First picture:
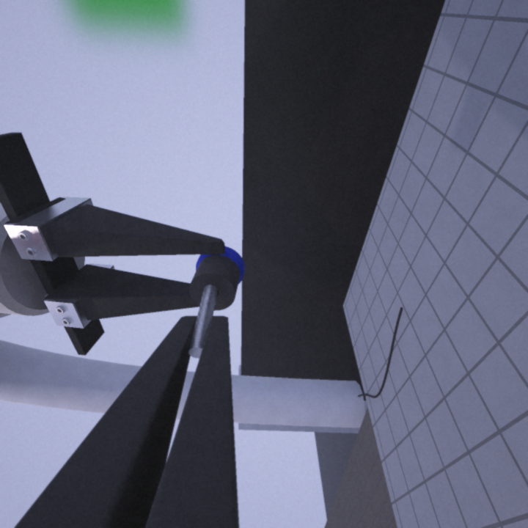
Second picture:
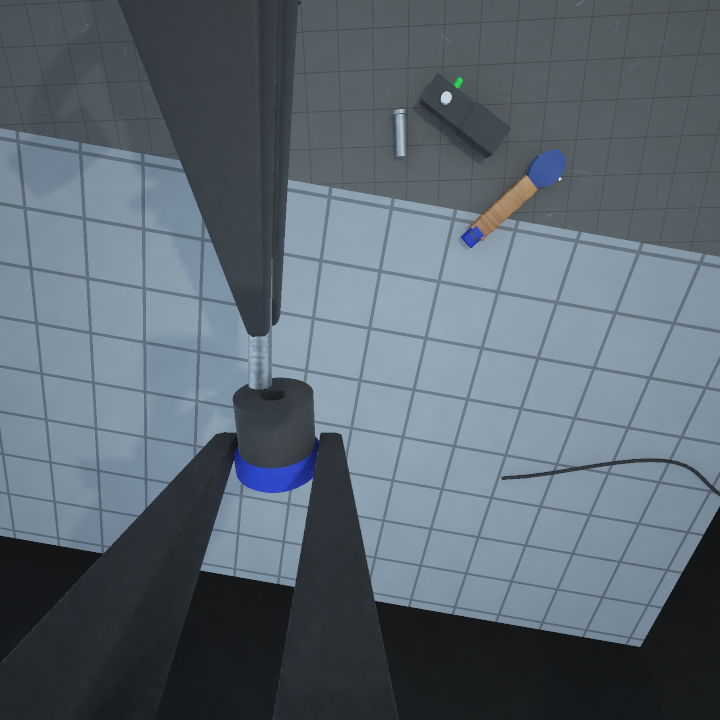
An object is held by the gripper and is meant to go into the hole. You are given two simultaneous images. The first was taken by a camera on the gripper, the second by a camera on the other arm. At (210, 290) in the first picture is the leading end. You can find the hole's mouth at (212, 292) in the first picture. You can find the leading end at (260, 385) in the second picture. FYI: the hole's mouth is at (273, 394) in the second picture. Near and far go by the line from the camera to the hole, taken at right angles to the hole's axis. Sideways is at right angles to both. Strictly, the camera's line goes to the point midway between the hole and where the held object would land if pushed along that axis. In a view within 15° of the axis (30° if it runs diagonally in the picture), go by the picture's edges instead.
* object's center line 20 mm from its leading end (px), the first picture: (203, 324)
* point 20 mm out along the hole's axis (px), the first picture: (201, 324)
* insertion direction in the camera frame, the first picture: [0.06, -0.53, 0.84]
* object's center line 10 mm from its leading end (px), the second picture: (260, 349)
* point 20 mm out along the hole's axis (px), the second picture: (268, 322)
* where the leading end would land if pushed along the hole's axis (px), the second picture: (260, 393)
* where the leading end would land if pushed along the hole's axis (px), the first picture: (211, 286)
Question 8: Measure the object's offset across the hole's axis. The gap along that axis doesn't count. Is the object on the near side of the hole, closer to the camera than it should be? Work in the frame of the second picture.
No
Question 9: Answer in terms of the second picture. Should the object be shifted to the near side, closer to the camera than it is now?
Yes
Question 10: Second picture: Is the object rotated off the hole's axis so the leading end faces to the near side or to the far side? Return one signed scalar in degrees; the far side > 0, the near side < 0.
-3
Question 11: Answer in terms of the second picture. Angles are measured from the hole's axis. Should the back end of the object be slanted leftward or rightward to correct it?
It should be slanted leftward.
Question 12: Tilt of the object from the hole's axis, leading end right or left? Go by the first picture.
left
